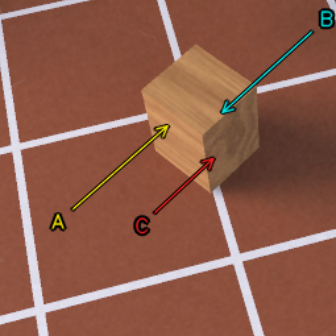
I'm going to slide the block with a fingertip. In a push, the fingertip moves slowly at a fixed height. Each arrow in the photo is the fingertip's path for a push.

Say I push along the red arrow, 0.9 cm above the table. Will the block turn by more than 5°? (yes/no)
yes
